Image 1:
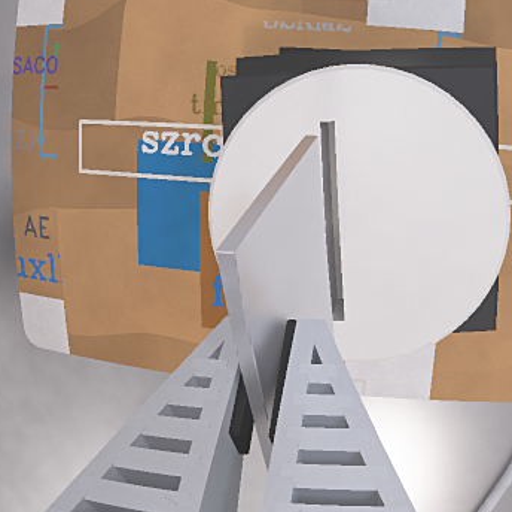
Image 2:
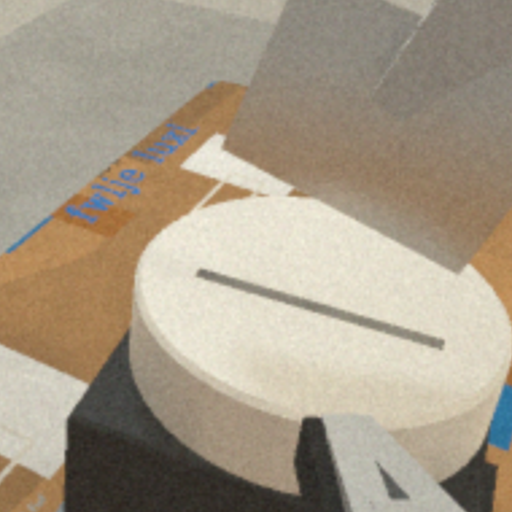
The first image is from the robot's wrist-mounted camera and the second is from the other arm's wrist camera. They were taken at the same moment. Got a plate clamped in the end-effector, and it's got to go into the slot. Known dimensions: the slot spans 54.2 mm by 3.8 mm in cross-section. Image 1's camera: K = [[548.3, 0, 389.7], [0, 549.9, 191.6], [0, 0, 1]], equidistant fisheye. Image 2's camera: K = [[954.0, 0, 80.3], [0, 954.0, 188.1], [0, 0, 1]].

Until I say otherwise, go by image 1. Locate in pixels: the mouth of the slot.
(332, 224)
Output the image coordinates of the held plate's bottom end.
(321, 251)
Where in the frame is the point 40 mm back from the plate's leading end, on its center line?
(266, 377)
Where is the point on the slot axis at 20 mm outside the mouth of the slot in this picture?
(322, 243)
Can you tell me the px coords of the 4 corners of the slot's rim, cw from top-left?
(320, 121), (334, 121), (344, 320), (331, 321)
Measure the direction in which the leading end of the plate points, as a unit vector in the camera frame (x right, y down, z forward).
[0.11, -0.41, 0.90]
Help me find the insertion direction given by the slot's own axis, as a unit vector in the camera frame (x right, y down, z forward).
[0.00, -0.15, 0.99]
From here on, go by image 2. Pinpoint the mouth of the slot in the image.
(314, 306)
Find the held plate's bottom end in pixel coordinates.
(337, 207)
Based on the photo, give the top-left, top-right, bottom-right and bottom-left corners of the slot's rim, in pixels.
(199, 267), (445, 339), (442, 350), (194, 276)
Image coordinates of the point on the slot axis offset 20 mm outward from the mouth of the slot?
(330, 230)
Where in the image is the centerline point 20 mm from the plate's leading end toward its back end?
(380, 135)
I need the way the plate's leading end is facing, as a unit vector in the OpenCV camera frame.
[-0.22, 0.70, 0.68]
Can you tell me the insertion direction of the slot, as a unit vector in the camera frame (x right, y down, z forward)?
[-0.04, 0.86, 0.52]
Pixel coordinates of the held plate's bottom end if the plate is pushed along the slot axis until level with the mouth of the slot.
(317, 306)
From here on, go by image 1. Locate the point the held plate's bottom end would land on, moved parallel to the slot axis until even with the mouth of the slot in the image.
(333, 226)
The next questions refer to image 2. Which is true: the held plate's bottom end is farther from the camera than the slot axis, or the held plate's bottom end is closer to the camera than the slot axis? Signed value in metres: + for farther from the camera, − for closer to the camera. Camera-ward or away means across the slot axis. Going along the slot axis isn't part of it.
0.000
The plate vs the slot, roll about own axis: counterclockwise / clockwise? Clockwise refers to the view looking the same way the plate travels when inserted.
Clockwise
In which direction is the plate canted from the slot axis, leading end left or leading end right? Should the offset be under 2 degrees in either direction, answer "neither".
Left
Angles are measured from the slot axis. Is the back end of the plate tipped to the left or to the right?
right
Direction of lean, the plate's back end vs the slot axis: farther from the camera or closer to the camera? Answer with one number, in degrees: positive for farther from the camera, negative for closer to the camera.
-9
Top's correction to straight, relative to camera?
9° away from the camera.
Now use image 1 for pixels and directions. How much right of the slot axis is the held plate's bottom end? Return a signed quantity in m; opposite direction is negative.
0.000
